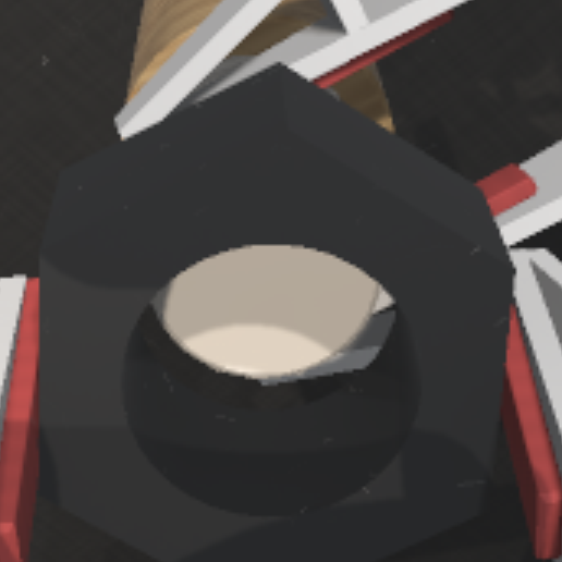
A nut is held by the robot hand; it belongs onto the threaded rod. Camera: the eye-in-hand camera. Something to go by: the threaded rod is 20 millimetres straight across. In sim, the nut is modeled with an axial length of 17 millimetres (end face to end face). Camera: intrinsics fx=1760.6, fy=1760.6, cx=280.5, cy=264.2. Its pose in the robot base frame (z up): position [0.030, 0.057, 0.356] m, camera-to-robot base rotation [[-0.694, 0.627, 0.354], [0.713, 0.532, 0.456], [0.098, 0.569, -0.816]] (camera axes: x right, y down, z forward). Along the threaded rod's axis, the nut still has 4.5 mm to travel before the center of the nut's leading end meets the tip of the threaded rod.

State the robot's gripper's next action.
It's lined up and straight, so push it straight on.
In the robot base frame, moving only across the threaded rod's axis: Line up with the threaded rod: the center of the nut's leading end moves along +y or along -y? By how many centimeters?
0.0 cm
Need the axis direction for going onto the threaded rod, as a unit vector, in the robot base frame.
[0.12, 0.21, -0.97]
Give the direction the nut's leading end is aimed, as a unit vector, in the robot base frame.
[0.12, 0.21, -0.97]
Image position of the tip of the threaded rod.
[264, 272]
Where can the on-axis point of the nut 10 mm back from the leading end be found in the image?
[269, 343]
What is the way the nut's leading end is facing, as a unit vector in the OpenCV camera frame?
[-0.03, -0.37, 0.93]
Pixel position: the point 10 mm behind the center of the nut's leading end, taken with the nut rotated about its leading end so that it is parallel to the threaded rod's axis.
[269, 343]
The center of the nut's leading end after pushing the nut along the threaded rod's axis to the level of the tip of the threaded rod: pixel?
[264, 269]
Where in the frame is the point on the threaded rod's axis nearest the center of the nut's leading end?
[266, 294]
